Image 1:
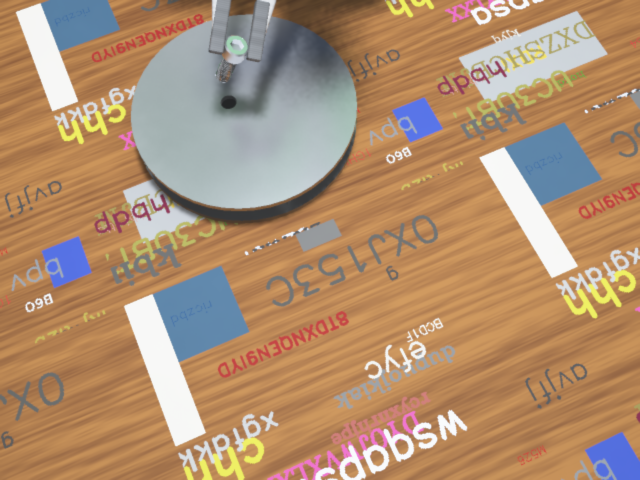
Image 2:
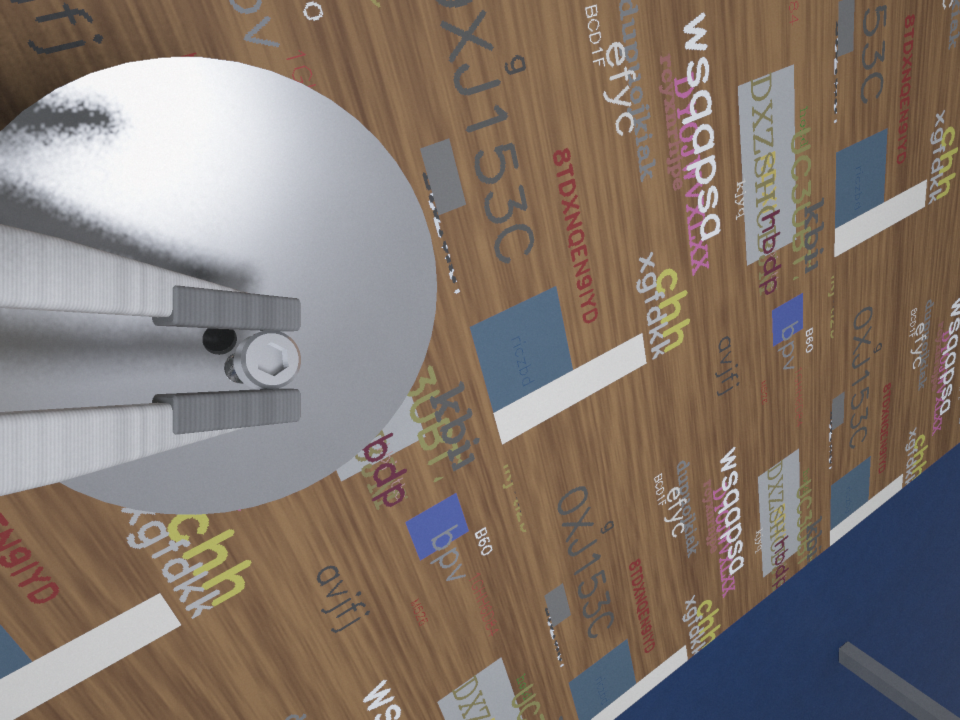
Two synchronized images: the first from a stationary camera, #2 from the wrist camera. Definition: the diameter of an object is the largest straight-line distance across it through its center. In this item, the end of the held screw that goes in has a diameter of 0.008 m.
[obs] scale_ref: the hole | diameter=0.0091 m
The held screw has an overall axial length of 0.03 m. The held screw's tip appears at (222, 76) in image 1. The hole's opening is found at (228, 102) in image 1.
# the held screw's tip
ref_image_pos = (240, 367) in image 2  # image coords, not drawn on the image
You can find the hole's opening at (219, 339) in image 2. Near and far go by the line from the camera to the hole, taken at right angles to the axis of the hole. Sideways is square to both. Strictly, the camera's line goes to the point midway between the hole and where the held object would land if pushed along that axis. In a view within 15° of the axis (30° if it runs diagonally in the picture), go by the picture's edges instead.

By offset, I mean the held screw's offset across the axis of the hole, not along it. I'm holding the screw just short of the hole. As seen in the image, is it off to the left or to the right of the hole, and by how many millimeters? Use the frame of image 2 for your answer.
To the right, 0.7 mm
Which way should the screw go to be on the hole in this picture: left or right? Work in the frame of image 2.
left
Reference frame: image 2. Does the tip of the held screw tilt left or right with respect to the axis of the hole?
left
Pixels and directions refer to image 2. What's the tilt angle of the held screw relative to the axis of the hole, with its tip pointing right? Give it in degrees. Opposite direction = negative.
-12
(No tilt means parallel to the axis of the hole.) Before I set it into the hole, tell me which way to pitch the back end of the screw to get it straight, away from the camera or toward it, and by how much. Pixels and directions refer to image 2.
Away from the camera by 18°
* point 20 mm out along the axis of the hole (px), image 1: (223, 81)
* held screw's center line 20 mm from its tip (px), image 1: (231, 56)
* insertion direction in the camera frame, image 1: [0.02, 0.39, 0.92]
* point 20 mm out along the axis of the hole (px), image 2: (232, 360)
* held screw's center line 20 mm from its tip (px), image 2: (260, 362)
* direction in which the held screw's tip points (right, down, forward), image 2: [-0.53, 0.07, 0.84]
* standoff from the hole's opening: 26.3 mm
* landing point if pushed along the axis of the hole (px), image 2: (222, 338)
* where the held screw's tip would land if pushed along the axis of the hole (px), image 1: (228, 103)
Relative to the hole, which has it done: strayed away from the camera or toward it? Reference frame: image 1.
toward
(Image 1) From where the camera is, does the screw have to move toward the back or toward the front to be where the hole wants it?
back
